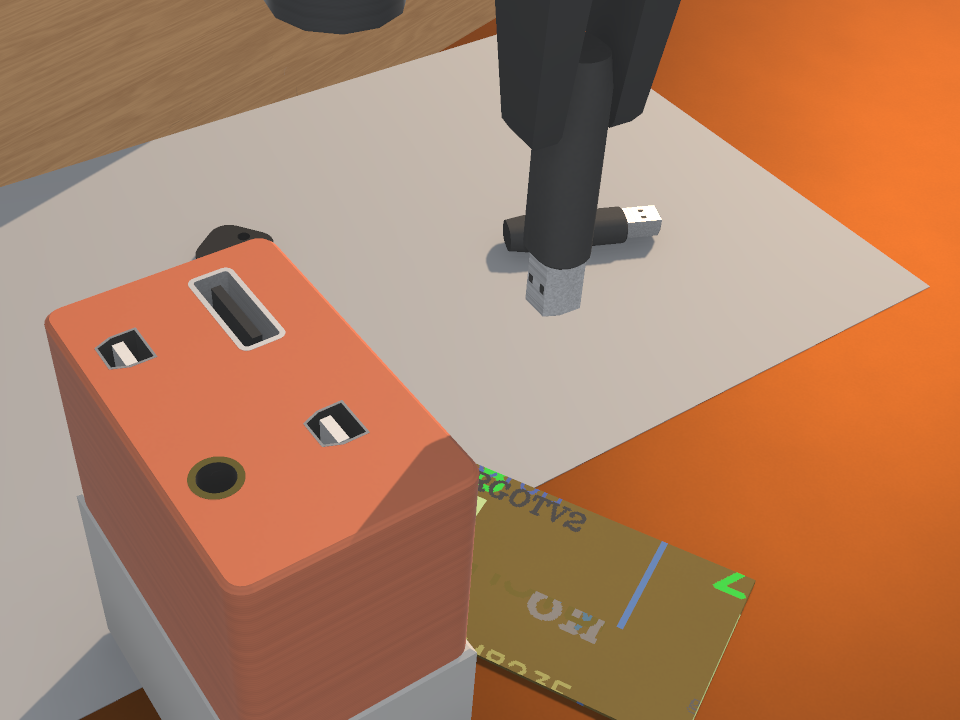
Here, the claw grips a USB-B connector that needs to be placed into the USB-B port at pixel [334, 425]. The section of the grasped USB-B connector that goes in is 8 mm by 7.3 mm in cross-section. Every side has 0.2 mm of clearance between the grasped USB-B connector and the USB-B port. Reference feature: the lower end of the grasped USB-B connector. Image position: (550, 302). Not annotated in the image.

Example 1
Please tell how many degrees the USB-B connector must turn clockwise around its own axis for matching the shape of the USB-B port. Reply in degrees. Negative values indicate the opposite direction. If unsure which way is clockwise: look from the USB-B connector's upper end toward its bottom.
-4

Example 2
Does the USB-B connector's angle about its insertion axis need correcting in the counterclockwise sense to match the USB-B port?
Yes.

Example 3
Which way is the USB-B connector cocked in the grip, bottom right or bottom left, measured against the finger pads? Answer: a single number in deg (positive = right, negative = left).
-1

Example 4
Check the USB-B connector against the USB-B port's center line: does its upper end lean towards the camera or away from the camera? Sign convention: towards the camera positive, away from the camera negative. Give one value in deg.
-2

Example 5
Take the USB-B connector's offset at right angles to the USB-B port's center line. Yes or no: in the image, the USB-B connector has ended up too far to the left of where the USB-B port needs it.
No

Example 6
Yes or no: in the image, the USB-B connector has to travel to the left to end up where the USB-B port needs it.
Yes

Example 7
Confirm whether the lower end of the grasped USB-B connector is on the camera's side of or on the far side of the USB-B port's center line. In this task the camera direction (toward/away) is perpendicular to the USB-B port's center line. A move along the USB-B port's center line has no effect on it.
Far side

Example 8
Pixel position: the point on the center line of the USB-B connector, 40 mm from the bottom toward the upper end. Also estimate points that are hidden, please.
(572, 108)

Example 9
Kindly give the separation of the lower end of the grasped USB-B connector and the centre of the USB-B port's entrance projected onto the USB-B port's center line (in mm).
9.7 mm

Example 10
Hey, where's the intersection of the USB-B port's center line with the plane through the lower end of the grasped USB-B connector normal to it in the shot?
(333, 385)

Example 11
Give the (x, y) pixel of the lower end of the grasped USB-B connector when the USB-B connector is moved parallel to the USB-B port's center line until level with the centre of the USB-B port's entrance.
(545, 342)
